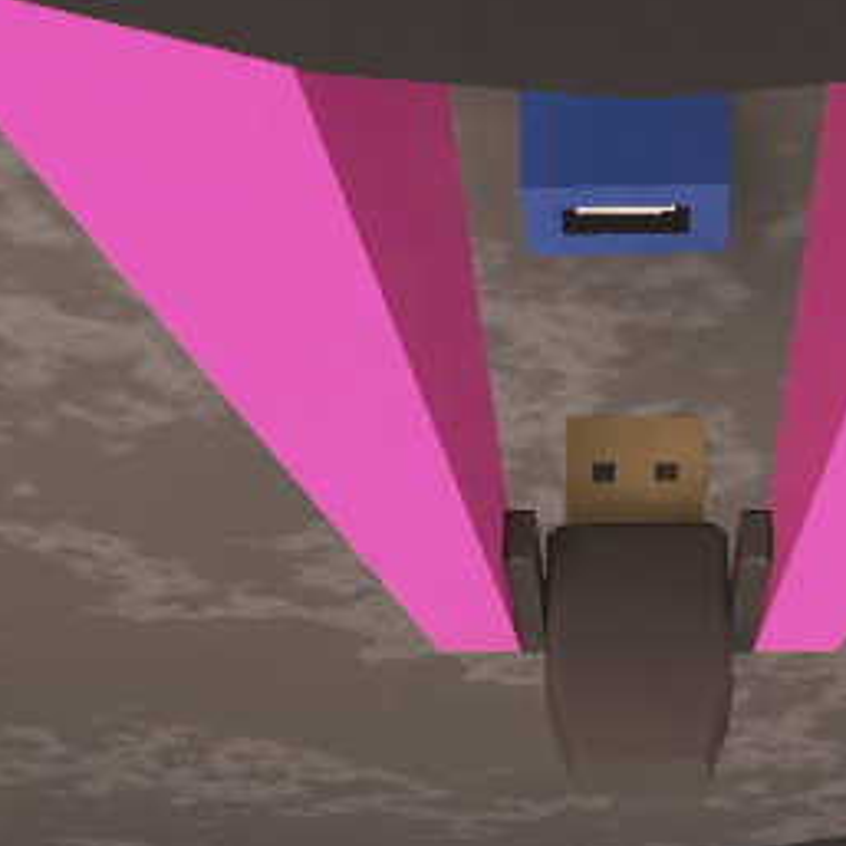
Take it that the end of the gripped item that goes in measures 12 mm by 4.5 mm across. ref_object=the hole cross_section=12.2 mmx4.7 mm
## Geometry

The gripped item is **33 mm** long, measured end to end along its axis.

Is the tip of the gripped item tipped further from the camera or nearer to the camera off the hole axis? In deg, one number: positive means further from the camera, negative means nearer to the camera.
+9
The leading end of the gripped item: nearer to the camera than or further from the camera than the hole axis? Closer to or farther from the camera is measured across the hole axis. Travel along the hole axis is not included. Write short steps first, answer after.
Tip at (634, 429), hole at (625, 220)
Gap along the axis ≈ 27.1 mm
Pushed straight in, it lands at (632, 149)
Its miss has a component of 71.4 px nearer to the camera
Scale that way ≈ 6.04 px/mm
Offset = 71.4 / 6.04 = 11.8 mm
Answer: Nearer
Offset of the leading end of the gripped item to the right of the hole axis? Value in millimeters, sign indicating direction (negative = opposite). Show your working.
Tip at (634, 429), hole at (625, 220)
Gap along the axis ≈ 27.1 mm
Pushed straight in, it lands at (632, 149)
Its miss has a component of 7.1 px to the right
Scale that way ≈ 10.75 px/mm
Offset = 7.1 / 10.75 = 0.7 mm
Answer: +0.7
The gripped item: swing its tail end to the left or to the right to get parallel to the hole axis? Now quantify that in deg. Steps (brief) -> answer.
Tip at (634, 429)
30 mm back along its center line: (640, 747)
If it were straight, that would be at (637, 765)
The difference has a component of 3.0 px to the right
At about 12.27 px/mm, that's 3.0 / 12.27 = 0.2 mm
Its tail end leans asin(0.2 / 30) = 0° that way
Answer: 0°
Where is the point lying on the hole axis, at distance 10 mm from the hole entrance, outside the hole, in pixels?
(626, 315)
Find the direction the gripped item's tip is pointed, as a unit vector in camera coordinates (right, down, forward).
[-0.02, -0.93, 0.37]
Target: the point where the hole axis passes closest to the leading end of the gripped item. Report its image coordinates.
(627, 484)
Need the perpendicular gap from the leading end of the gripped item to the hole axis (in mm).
11.8
